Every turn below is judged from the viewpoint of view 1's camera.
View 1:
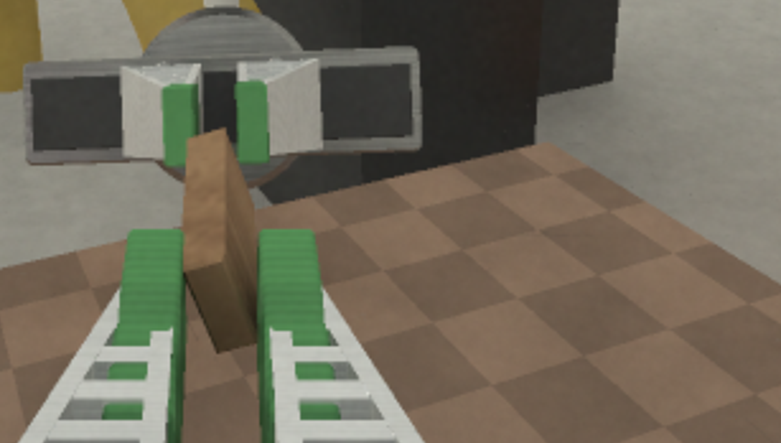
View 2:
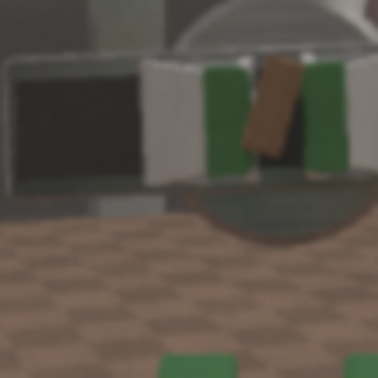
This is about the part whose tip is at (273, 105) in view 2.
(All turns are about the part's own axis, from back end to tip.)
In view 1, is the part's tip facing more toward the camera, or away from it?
away

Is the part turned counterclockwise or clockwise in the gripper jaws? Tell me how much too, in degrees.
counterclockwise, 18.6°

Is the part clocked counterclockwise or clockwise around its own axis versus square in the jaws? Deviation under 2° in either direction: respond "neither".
counterclockwise
